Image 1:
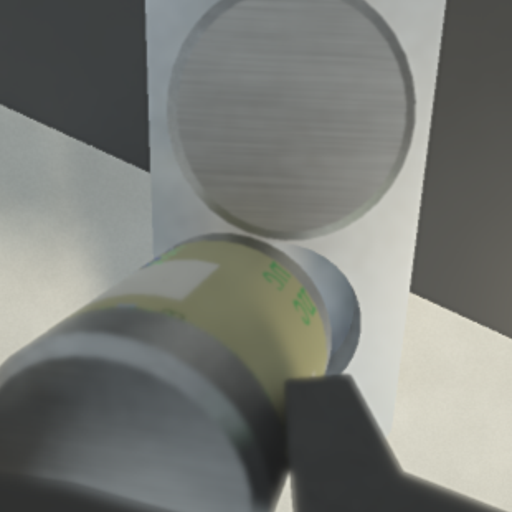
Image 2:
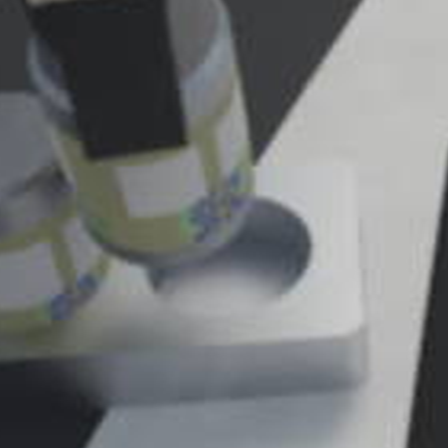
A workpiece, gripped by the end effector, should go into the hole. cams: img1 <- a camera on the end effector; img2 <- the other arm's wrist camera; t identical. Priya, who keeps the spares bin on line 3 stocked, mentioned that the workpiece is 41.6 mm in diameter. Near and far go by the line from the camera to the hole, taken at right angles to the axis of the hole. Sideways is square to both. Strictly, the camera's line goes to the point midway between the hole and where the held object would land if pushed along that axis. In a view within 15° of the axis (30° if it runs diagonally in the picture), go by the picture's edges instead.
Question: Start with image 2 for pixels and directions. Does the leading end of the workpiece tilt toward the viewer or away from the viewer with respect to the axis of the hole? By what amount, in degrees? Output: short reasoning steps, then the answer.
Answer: If it were straight, the workpiece would be seen about 50° from end-on
It's seen about 37° from end-on
Its tail end leans 50 - 37 = 13° toward the viewer, so its leading end points away from the viewer
Final answer: Away, 13°

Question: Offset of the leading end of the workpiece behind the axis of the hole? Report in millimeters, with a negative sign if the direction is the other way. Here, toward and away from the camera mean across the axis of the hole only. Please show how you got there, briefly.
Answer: Image 2: leading end at (167, 196), hole at (227, 253)
Image 1: leading end at (233, 329), hole at (276, 326)
Let g be the gap along the axis, d the offset away from image 2's camera, and s the offset to the right in image 2
s ≈ -11.4 mm
In image 2 it looks 15.6 mm out along the axis: 0.73 g + 0.68 d + 0.02 s = 15.6
In image 1 it looks -9.0 mm across the axis (right is positive): 0.99 d + 0.14 s = -9.0
Solving: g = 28.6 mm, d = -7.5 mm
Final answer: -7.5
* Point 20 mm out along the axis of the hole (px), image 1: (277, 357)
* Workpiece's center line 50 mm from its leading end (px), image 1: (130, 462)
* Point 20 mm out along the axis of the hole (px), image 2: (215, 193)
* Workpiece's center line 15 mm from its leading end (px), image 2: (157, 156)
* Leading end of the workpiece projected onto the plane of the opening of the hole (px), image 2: (188, 283)
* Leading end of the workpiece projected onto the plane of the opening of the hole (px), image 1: (239, 288)
